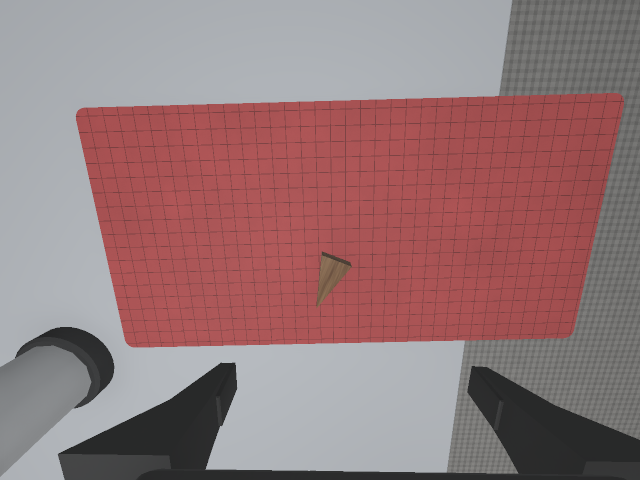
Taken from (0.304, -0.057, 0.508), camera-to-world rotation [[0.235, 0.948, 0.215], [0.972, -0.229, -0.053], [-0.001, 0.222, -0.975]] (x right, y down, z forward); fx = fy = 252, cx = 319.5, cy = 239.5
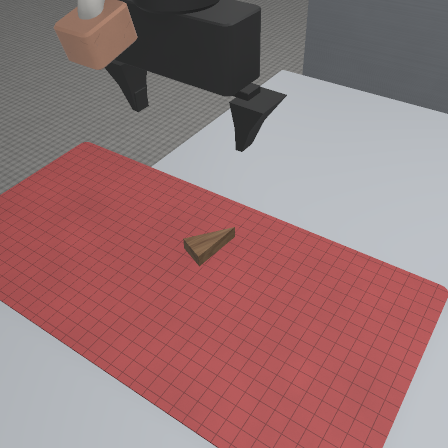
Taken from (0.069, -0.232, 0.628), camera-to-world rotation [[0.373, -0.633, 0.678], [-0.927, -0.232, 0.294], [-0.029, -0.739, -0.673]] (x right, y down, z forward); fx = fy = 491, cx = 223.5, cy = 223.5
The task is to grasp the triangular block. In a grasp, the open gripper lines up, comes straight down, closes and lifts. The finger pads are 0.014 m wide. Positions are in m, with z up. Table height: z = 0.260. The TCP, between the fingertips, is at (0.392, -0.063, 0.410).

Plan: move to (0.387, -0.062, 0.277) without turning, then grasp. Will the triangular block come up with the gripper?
No.
